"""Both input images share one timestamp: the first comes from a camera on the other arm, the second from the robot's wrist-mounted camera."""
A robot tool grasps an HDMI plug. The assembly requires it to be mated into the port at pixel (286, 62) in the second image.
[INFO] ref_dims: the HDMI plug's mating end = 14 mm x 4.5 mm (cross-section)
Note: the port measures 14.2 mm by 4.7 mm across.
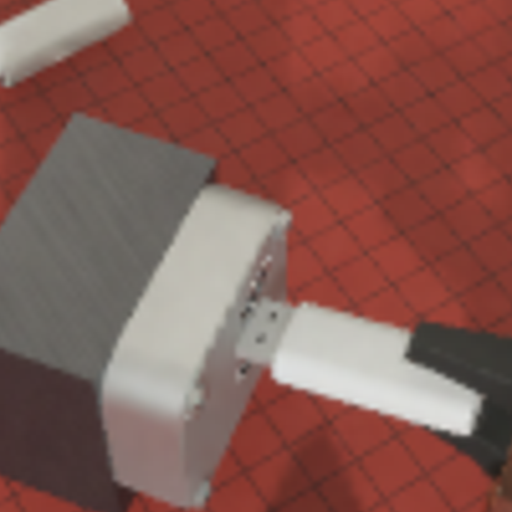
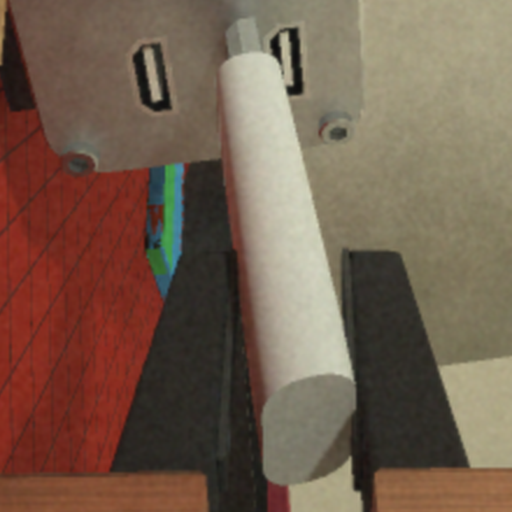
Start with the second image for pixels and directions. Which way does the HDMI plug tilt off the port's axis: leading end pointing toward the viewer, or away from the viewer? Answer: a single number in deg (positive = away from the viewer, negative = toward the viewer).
0
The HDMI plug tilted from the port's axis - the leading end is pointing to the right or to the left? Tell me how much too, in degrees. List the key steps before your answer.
Leading end at (240, 53)
50 mm back along its center line: (308, 425)
If it were straight, that would be at (249, 437)
The difference has a component of 59.6 px to the right
At about 10.37 px/mm, that's 59.6 / 10.37 = 5.7 mm
Its rear end leans asin(5.7 / 50) = 7° that way, so its leading end points to the left
Answer: Left, 7 degrees
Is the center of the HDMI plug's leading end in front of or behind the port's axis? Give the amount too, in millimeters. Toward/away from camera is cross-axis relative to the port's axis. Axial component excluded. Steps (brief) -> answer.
The second image: leading end at (240, 53), port at (286, 62)
The first image: leading end at (248, 329), port at (252, 297)
Let g be the gap along the axis, d the offset away from the second image's camera, and s the offset to the right in the second image
s ≈ -7.2 mm
In the second image it looks -2.2 mm out along the axis: 0.7 g + 0.71 d + 0.03 s = -2.2
In the first image it looks 1.3 mm out along the axis: 0.98 g + 0.11 d - 0.18 s = 1.3
Solving: g = 0.4 mm, d = -3.1 mm
Answer: In front, 3.1 mm
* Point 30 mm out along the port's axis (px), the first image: (389, 345)
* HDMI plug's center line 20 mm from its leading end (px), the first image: (337, 354)
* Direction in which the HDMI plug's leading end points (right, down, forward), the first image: [-0.94, -0.23, 0.25]
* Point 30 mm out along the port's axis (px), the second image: (304, 245)
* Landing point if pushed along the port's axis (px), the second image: (240, 51)
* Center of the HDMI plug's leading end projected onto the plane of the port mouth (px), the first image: (246, 328)
